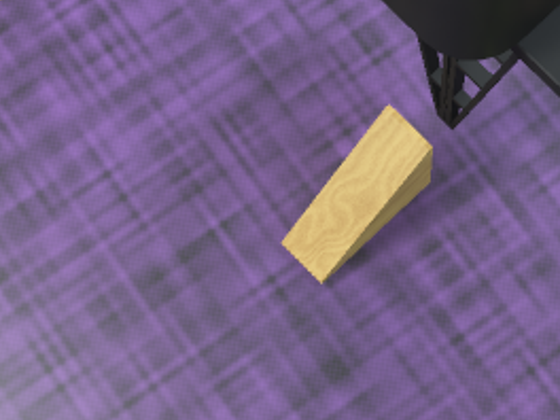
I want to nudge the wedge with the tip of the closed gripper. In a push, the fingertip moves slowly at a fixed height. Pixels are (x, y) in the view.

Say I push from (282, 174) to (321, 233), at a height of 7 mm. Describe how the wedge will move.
It slides, and turns counterclockwise by about 25° (seen from above).
